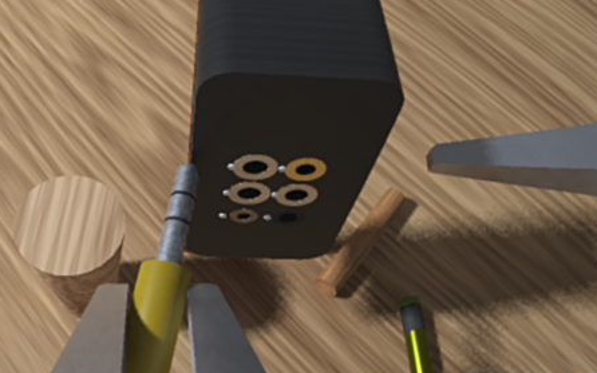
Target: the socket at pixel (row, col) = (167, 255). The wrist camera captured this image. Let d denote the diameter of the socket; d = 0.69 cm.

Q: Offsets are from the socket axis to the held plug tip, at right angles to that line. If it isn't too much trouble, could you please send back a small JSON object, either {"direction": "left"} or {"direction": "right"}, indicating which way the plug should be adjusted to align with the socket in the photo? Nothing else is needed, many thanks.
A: {"direction": "right"}
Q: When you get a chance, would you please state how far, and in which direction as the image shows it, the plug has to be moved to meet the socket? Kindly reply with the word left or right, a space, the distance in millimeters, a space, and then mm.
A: right 17 mm
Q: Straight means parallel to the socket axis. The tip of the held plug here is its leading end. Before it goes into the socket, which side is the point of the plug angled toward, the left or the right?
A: It's angled toward the right.
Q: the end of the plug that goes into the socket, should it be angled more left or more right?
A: left
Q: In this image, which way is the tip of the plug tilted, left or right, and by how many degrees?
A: Right, 8 degrees
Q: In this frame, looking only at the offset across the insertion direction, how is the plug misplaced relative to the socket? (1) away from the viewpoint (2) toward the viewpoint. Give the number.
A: 2
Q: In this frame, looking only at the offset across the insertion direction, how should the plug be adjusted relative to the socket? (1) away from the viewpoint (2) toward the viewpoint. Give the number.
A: 1
